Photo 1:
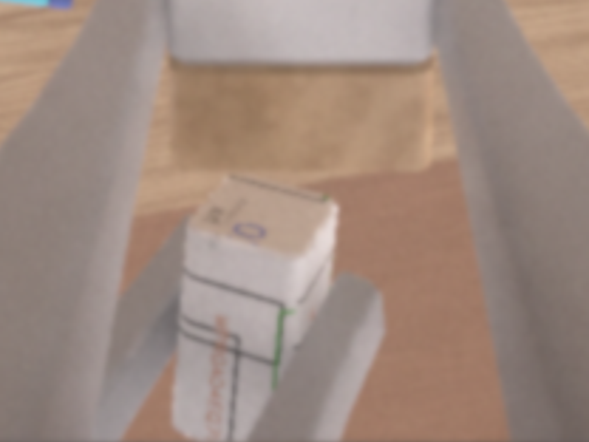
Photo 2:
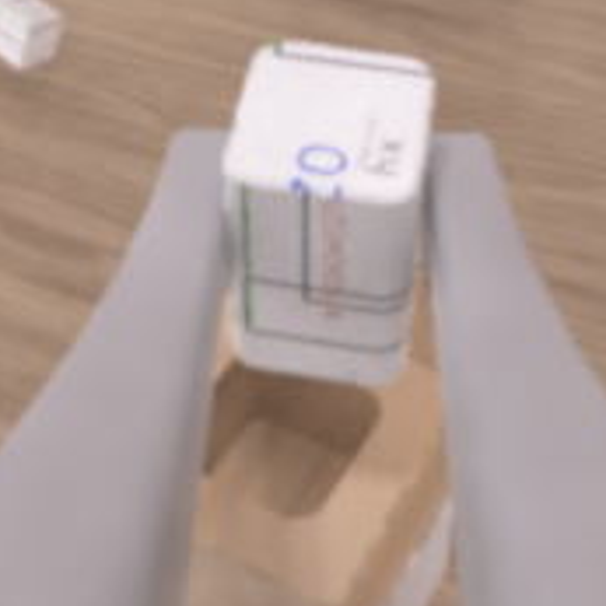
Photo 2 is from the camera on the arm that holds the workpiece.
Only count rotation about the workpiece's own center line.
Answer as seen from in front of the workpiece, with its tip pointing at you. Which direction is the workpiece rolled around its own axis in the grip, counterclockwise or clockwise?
Counterclockwise
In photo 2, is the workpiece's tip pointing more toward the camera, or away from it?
Away
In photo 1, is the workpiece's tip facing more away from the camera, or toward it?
Toward
